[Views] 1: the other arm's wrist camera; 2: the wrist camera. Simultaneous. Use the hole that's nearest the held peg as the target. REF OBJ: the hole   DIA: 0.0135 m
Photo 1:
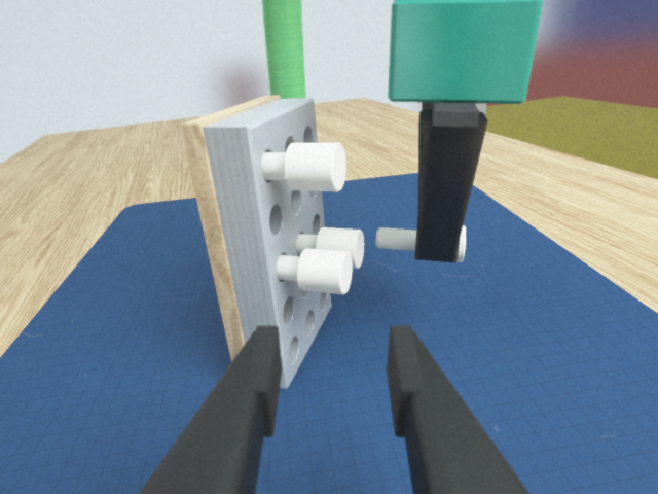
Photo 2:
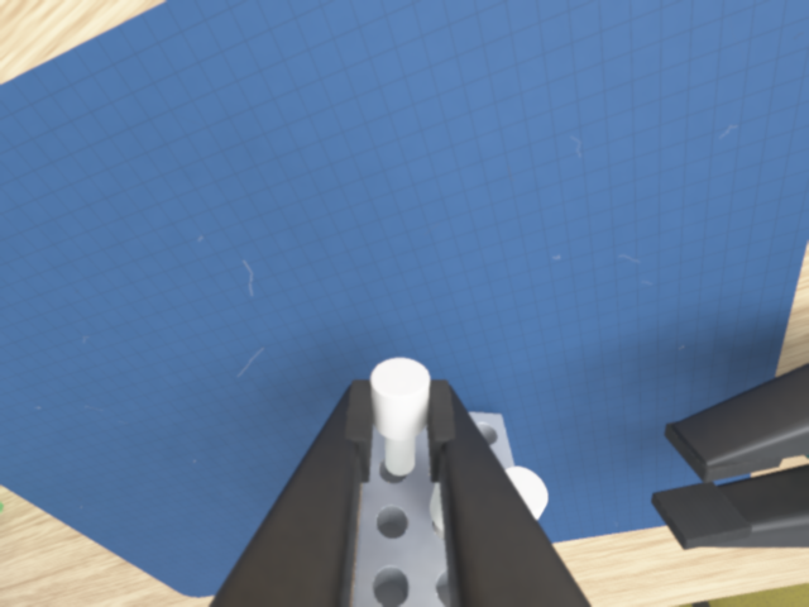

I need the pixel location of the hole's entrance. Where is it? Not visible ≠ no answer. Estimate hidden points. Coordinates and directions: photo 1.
(316, 226)
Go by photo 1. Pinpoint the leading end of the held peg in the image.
(376, 237)
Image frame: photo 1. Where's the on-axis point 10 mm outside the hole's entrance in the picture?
(333, 227)
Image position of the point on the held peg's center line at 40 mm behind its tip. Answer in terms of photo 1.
(452, 243)
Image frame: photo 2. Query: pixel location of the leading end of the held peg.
(400, 464)
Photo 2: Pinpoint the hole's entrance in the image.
(392, 521)
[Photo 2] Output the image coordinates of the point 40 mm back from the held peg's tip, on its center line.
(400, 388)
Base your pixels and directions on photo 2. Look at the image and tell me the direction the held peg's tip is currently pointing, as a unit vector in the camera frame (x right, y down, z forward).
[0.00, 0.85, 0.53]
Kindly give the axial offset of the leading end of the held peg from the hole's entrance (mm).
33.9 mm
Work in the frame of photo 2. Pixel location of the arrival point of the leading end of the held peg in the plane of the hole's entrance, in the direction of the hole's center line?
(392, 510)
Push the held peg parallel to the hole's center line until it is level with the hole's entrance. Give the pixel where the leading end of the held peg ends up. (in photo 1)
(317, 233)
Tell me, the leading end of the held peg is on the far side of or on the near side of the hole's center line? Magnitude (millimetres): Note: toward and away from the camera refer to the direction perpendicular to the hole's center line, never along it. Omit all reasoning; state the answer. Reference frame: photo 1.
far side, 2.1 mm
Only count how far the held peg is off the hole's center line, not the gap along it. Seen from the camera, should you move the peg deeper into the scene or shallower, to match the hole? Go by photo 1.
Shallower
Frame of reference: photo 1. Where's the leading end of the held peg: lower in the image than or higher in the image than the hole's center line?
lower
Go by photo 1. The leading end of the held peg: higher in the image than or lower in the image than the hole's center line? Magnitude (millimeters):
lower, 4.3 mm
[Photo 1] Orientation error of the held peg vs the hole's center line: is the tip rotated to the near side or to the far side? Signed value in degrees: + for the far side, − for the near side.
-7
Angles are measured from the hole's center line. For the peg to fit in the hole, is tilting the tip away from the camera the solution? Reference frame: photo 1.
Yes
